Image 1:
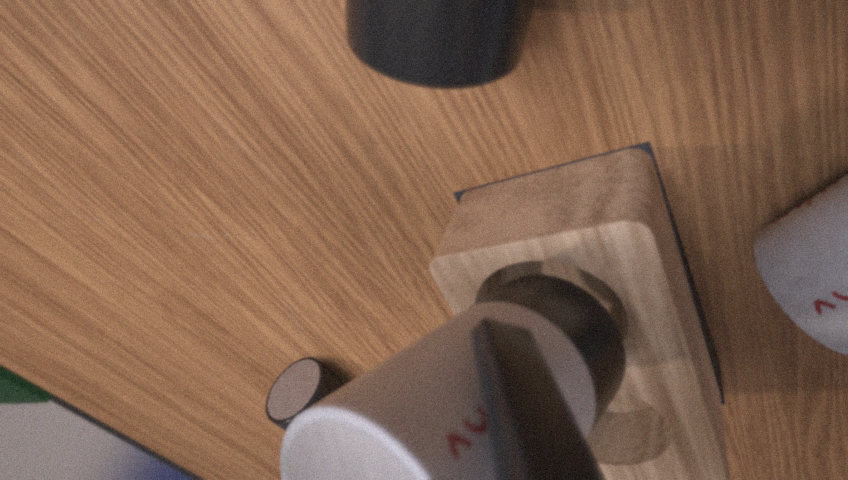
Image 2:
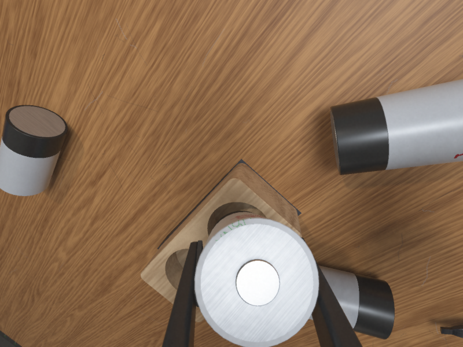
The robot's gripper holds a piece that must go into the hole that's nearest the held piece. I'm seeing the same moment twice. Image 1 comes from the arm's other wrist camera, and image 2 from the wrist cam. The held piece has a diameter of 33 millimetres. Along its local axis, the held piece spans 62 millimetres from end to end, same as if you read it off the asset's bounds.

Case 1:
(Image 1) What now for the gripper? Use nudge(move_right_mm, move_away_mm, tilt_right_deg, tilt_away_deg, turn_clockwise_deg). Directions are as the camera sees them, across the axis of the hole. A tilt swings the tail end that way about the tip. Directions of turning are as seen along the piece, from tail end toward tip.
nudge(-1.4, 2.4, 19, 20, 0)

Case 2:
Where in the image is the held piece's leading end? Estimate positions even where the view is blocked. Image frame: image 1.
(549,345)

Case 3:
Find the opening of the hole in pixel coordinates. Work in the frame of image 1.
(548,318)

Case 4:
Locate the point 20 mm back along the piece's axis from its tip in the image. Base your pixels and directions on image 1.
(506,386)

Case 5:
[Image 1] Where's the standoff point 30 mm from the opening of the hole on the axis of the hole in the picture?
(526,426)

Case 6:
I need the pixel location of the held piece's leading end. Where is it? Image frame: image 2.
(241,243)

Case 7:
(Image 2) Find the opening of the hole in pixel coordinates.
(238,231)

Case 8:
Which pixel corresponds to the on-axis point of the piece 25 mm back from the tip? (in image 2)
(245,253)

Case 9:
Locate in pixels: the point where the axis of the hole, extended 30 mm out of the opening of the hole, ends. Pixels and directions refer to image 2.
(229,267)

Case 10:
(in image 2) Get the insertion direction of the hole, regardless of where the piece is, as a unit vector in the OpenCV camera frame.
[0.16, -0.30, 0.94]

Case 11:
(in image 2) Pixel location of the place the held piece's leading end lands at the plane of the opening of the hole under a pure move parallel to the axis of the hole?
(243,232)

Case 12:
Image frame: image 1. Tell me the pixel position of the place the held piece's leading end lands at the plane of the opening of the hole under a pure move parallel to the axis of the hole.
(555,312)

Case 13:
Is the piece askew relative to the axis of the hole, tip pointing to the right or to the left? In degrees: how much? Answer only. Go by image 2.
Left, 5°

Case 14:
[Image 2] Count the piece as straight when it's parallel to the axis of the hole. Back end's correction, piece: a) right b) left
b
